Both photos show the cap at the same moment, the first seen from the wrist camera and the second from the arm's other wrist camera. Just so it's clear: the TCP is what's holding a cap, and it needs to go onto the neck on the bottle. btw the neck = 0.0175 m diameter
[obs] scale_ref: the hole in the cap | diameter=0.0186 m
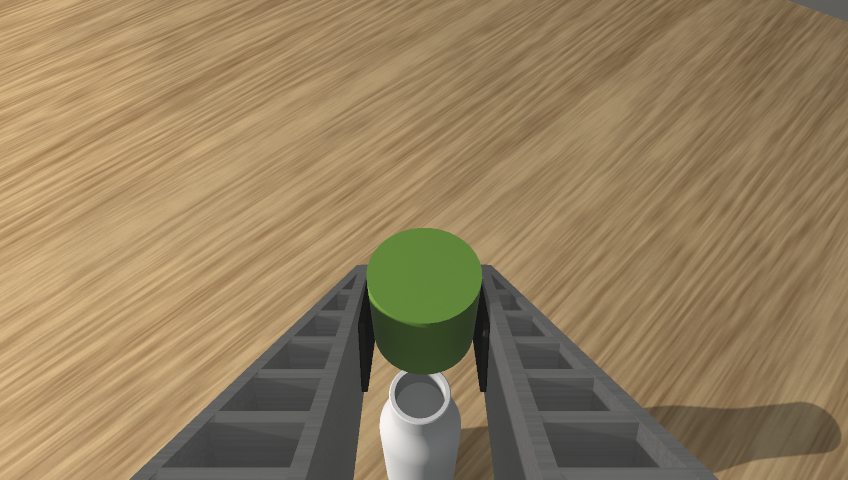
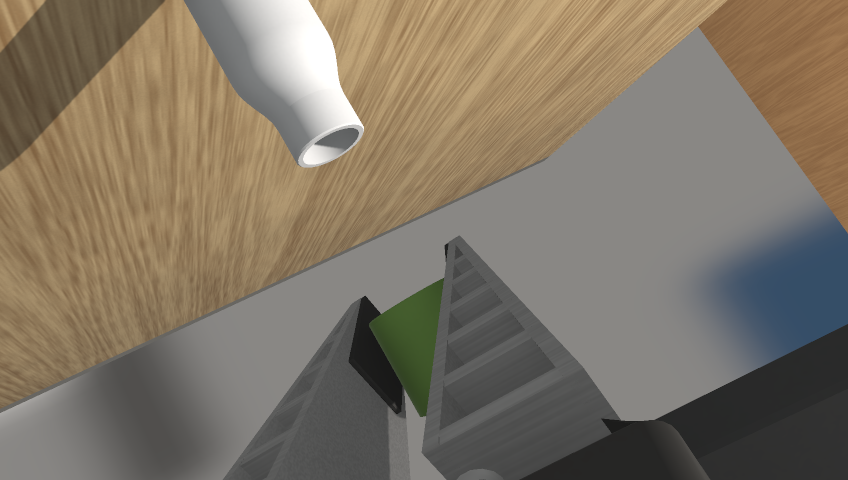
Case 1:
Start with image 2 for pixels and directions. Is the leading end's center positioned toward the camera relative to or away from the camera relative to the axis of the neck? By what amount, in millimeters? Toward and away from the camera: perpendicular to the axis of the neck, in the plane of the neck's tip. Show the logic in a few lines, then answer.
Image 2: leading end at [412, 298], neck at [331, 146]
Image 1: leading end at [423, 328], neck at [420, 393]
Let g be the gap along the axis, d the offset away from image 2's camera, and s the offset to the right in image 2
s ≈ -1.4 mm
In image 2 it looks 36.6 mm out along the axis: 0.93 g + 0.36 d = 36.6
In image 1 it looks 13.9 mm out along the axis: 0.38 g + 0.88 d + 0.29 s = 13.9
Solving: g = 39.7 mm, d = -0.9 mm
=> 0.9 mm toward
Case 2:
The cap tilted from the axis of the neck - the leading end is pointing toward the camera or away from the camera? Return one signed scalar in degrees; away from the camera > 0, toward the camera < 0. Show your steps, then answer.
If it were straight, the cap would be seen about 86° from end-on
It's seen about 86° from end-on
Its rear end leans 86 - 86 = 0°
=> 0
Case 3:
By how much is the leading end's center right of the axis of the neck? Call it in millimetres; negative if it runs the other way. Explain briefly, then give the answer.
Leading end at [412, 298], neck at [331, 146]
Gap along the axis ≈ 39.6 mm
Pushed straight on, it lands at [325, 148]
Its miss has a component of 6.0 px left
Scale that way ≈ 4.38 px/mm
Offset = 6.0 / 4.38 = 1.4 mm
=> -1.4
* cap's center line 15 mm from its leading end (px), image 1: [424, 292]
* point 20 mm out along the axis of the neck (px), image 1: [419, 361]
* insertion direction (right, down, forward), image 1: [0.00, 0.61, 0.79]
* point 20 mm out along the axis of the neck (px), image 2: [374, 220]
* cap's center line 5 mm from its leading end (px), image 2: [424, 318]
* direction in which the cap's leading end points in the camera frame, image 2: [-0.50, -0.85, 0.14]
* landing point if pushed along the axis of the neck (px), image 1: [423, 397]
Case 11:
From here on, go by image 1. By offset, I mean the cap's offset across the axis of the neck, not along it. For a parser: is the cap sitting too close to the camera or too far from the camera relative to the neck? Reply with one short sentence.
It is too close to the camera.
